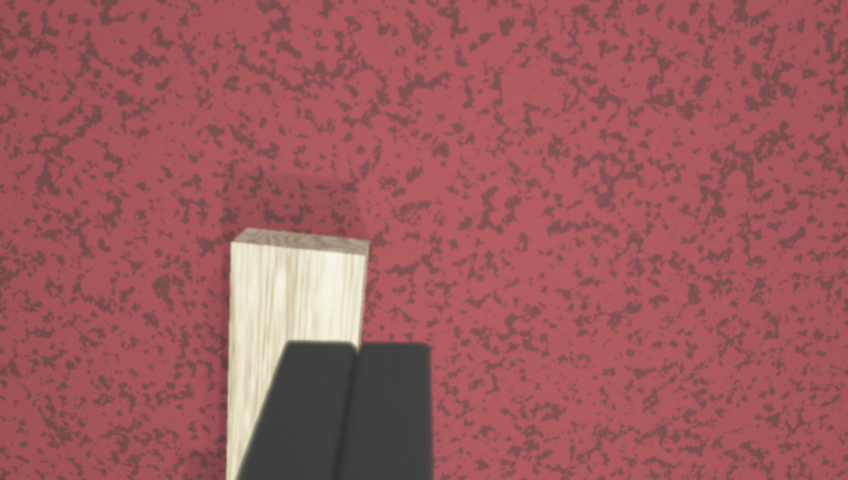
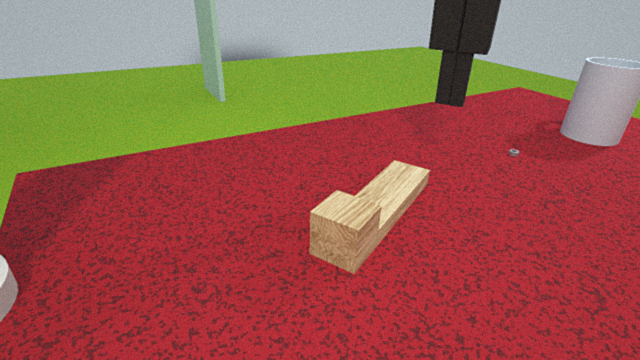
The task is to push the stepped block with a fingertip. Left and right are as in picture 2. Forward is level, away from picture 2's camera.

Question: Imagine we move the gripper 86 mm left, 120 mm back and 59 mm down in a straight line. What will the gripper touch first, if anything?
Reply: The stepped block
